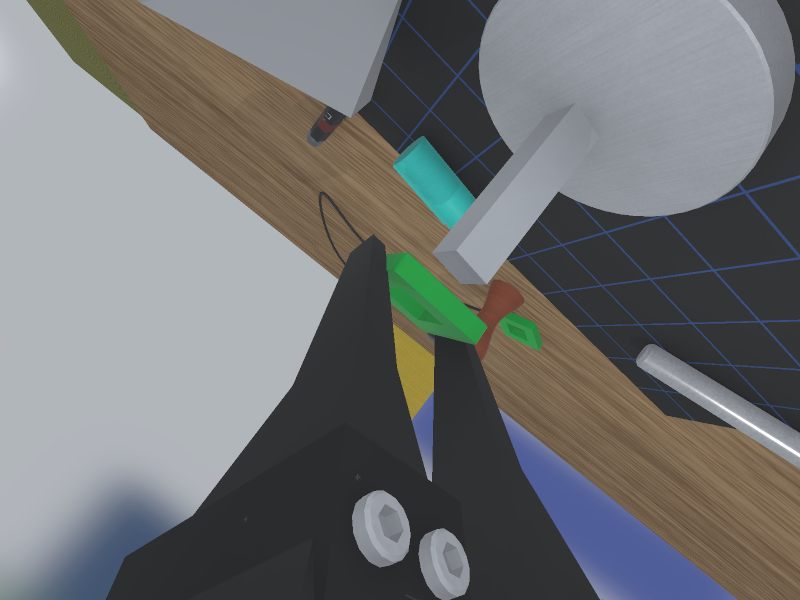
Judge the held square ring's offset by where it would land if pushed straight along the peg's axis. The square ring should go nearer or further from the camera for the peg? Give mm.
Further, 1 mm.

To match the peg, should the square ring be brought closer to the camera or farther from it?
Farther

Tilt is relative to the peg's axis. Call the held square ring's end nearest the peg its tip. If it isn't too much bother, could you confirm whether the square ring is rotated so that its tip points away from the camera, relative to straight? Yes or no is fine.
No

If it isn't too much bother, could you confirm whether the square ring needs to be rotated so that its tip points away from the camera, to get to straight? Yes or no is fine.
Yes

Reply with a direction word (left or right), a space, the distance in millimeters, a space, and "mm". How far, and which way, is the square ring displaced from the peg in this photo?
left 4 mm

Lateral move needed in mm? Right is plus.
4 mm

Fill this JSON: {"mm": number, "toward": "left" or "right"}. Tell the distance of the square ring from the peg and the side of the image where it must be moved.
{"mm": 4, "toward": "right"}

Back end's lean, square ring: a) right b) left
a

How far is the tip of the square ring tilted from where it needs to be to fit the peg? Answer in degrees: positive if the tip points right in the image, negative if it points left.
-3.0°
